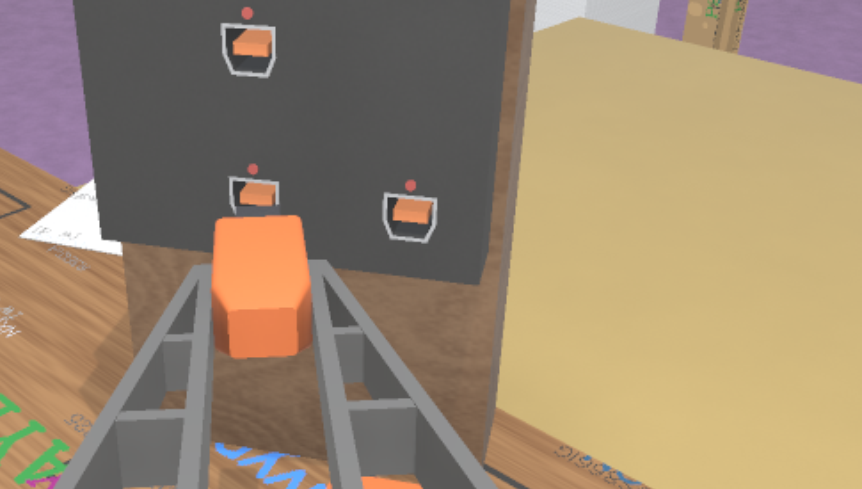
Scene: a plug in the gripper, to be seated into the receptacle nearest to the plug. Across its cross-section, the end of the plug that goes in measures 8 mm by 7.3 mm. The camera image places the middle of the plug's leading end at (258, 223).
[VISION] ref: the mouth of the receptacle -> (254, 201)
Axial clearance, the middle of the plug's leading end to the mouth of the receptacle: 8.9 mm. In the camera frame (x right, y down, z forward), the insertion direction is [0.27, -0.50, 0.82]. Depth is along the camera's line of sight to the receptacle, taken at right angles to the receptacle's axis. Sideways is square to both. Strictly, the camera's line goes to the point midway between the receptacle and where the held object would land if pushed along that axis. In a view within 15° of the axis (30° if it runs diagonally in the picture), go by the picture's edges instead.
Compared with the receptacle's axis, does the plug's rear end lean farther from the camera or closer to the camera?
closer
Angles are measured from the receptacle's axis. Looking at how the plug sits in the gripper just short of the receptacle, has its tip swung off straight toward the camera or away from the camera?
Its tip has swung 16° away from the camera.
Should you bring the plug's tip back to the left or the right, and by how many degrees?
The right, 12°
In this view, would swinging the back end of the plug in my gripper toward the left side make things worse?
No
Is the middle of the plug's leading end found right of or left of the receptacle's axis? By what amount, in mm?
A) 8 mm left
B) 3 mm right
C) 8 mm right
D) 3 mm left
B
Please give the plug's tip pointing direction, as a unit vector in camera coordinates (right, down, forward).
[-0.05, -0.42, 0.91]
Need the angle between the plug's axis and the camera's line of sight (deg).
20 degrees
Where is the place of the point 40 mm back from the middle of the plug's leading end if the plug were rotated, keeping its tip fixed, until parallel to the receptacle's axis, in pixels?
(180, 335)
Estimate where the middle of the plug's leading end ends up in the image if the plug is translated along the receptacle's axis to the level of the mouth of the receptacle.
(272, 203)
